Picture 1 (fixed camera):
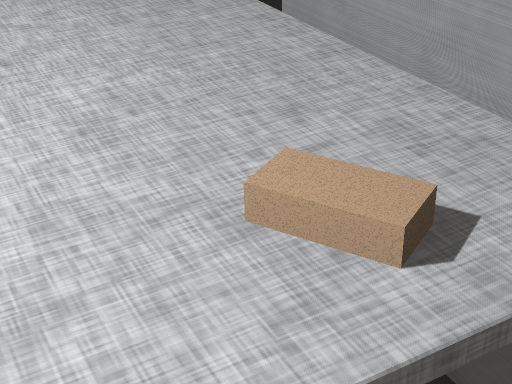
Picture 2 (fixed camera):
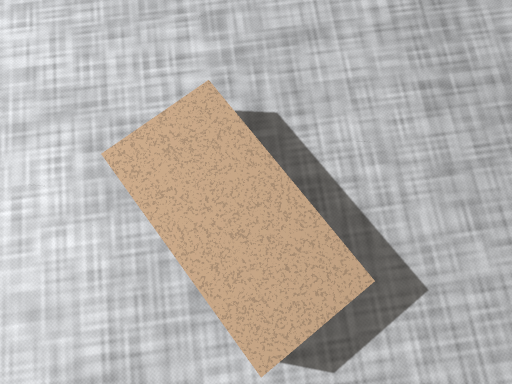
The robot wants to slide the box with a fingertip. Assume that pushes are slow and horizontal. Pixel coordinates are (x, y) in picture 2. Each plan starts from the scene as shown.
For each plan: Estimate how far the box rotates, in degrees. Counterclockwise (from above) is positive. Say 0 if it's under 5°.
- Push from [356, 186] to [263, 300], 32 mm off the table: -36
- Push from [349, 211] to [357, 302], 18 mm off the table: -10
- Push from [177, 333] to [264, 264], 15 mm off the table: 31
